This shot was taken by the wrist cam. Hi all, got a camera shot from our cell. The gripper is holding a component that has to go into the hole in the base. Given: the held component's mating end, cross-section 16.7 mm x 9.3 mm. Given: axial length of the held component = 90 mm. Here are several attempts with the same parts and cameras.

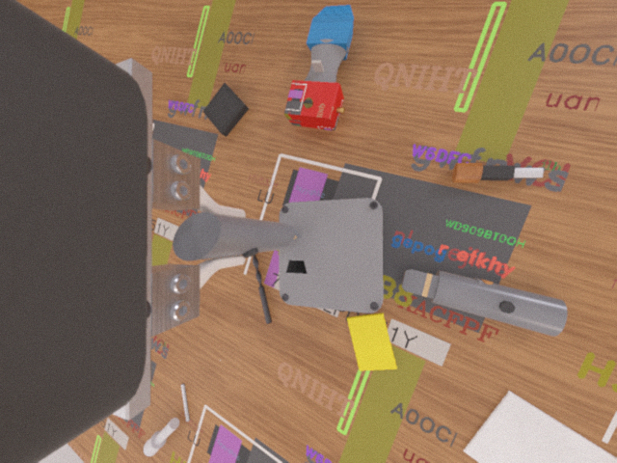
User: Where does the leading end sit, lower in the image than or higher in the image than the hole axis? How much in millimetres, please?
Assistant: Higher, 23 mm
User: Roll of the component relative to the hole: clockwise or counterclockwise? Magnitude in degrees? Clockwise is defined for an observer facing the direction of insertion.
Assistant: Counterclockwise, 26 degrees
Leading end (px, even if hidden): x=292, y=236
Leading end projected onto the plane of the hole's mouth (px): x=292, y=236

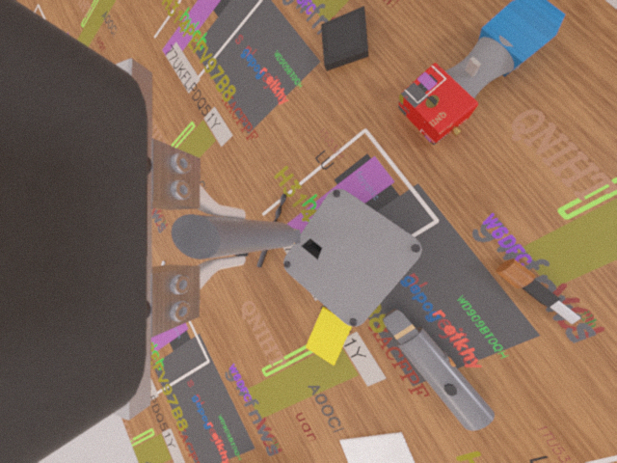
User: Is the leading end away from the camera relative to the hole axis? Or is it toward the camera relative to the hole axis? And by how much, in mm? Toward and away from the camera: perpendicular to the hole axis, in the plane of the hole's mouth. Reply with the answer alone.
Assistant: Away, 11 mm
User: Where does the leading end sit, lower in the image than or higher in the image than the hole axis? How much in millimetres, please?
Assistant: Higher, 12 mm
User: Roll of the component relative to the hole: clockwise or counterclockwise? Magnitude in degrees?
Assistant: Counterclockwise, 23 degrees
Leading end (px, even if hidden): x=293, y=234
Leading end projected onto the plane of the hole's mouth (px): x=297, y=234

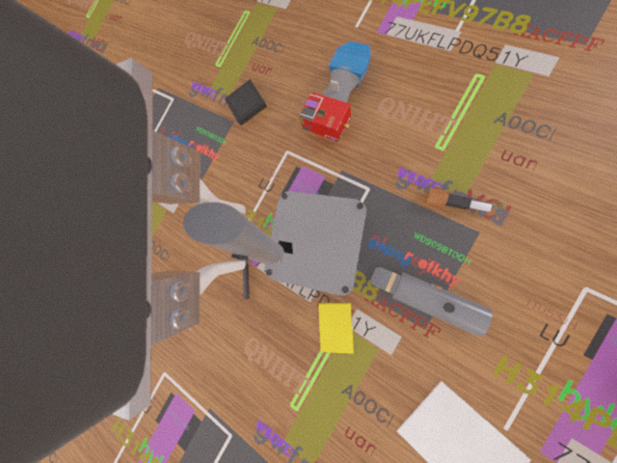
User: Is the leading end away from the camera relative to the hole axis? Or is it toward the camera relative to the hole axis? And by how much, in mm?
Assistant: 0 mm
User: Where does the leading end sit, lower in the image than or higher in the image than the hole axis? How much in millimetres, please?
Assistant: Lower, 8 mm
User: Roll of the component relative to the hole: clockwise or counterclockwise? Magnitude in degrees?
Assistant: Counterclockwise, 2 degrees
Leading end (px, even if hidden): x=274, y=256
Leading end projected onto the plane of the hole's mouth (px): x=283, y=256

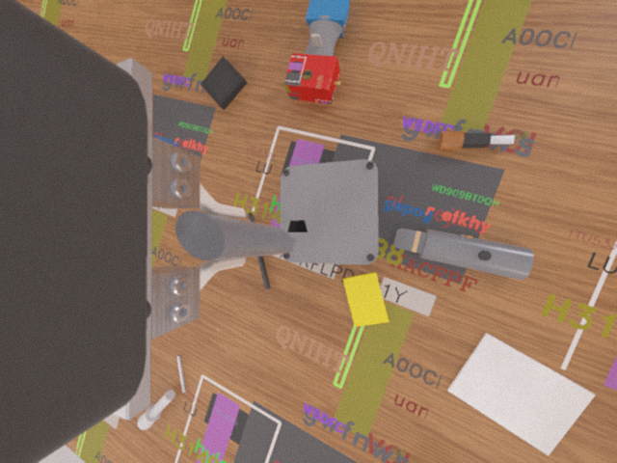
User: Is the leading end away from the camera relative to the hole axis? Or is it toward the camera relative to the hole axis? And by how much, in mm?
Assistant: Away, 3 mm
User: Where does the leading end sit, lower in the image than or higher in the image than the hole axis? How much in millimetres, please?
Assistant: Lower, 12 mm
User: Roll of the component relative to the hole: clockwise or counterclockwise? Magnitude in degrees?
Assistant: Clockwise, 30 degrees
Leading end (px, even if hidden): x=288, y=240
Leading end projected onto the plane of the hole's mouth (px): x=292, y=240

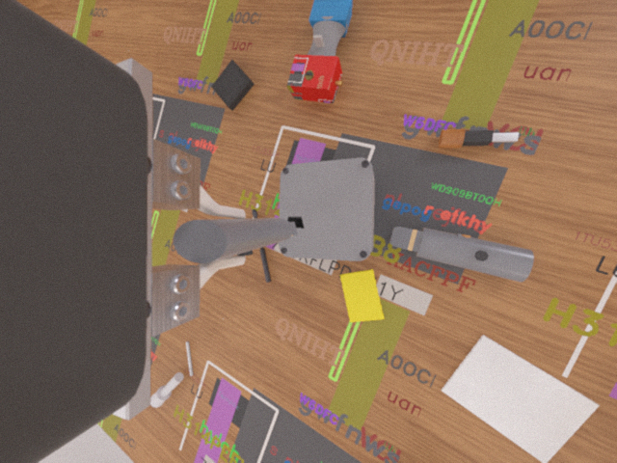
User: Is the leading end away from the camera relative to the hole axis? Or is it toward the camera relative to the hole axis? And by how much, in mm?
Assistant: Toward, 2 mm
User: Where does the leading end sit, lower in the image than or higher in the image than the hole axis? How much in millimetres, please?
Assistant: Lower, 5 mm
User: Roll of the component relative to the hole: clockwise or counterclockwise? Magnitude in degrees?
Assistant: Counterclockwise, 1 degree
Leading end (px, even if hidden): x=288, y=228
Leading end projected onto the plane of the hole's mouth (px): x=296, y=228

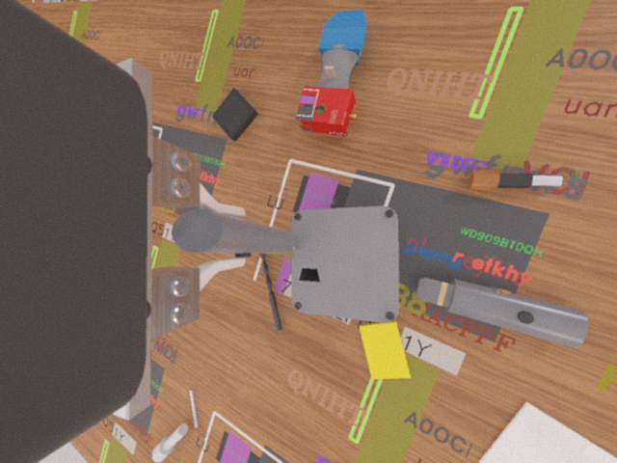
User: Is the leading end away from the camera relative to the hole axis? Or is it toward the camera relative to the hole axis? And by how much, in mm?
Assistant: Away, 6 mm
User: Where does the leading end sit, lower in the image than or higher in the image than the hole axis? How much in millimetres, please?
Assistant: Higher, 26 mm
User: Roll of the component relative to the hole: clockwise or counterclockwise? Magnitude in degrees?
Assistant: 0 degrees
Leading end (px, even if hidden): x=292, y=243
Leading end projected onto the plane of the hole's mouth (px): x=293, y=242

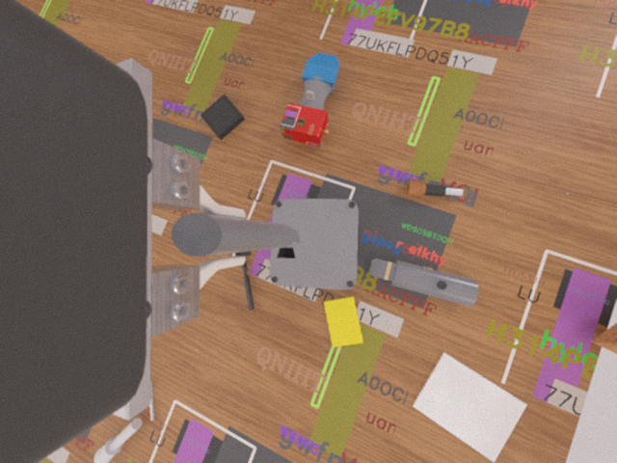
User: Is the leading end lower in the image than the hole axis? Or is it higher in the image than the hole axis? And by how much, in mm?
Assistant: Higher, 12 mm
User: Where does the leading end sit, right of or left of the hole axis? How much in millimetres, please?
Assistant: Right, 12 mm
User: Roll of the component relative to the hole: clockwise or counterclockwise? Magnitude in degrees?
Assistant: Clockwise, 2 degrees
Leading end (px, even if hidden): x=292, y=235
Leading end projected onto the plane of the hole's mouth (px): x=299, y=238

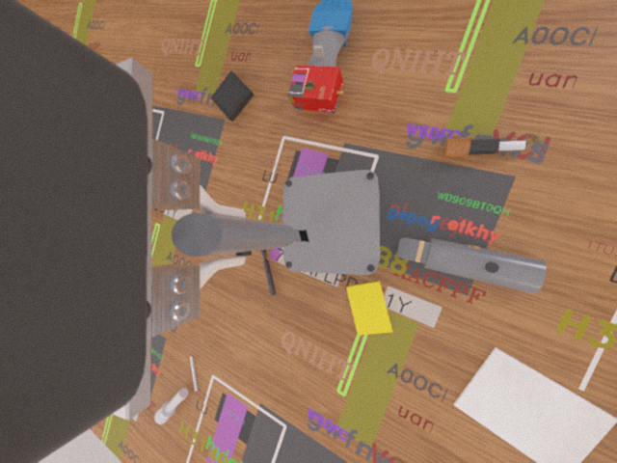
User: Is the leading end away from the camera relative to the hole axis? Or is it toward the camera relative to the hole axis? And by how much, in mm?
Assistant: 0 mm
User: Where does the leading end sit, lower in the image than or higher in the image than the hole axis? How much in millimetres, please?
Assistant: 0 mm
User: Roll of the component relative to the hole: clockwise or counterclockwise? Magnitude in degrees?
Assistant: 0 degrees
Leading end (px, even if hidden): x=292, y=235
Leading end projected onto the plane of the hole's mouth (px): x=299, y=235
